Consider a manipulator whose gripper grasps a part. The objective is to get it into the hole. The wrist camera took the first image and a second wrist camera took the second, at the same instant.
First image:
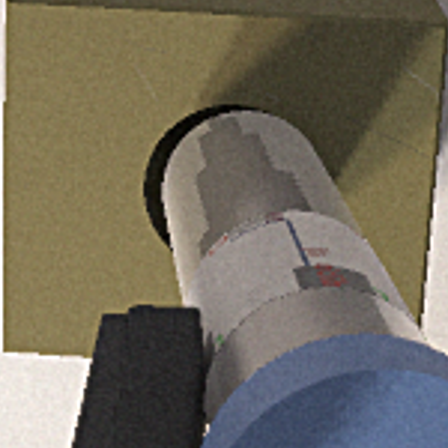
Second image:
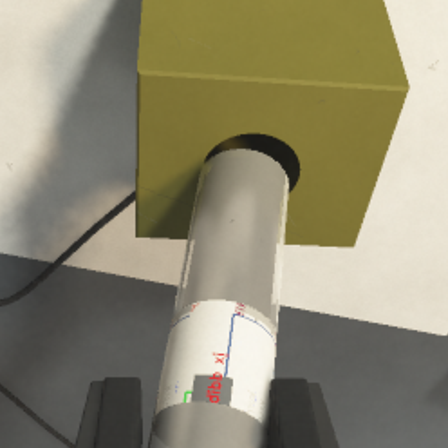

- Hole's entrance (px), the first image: (231, 190)
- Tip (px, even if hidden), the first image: (243, 187)
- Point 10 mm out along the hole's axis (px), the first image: (229, 211)
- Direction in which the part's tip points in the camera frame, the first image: [-0.16, -0.27, 0.95]
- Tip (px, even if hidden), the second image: (243, 182)
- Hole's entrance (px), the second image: (250, 173)
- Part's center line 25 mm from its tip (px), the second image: (234, 251)
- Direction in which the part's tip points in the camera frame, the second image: [0.13, -0.78, 0.61]
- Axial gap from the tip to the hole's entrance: 2.2 mm
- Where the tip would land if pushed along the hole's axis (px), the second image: (243, 176)
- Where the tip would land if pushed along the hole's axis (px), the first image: (243, 183)
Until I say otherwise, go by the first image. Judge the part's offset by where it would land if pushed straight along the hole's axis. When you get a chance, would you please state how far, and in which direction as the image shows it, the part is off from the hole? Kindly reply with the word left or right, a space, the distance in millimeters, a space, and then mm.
right 1.6 mm
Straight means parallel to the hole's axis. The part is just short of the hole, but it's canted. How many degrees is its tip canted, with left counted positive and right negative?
+7.7°
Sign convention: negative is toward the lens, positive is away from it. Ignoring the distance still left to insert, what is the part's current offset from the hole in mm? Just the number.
-1.3
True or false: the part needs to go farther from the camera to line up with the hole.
True
